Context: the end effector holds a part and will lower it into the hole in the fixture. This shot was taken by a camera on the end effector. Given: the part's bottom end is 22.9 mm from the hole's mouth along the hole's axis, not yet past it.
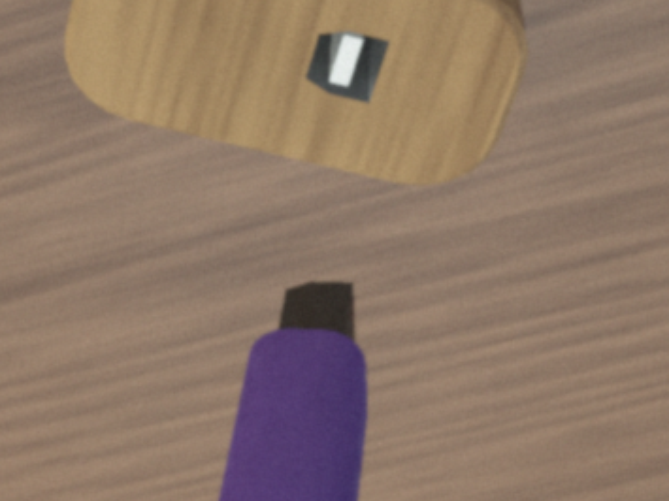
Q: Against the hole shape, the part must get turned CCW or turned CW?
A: CW

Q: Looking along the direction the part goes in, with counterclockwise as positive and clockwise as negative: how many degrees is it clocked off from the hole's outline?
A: 17°

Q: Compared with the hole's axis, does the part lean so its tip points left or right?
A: Right
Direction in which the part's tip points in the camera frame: [0.09, -0.50, 0.86]
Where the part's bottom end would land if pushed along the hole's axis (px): (326,187)
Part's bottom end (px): (320,309)
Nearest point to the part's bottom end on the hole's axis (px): (342,179)
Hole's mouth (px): (345,64)
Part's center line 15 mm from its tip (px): (306,402)

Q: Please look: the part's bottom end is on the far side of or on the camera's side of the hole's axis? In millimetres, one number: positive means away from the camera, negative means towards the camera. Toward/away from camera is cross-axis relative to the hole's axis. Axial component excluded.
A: 17
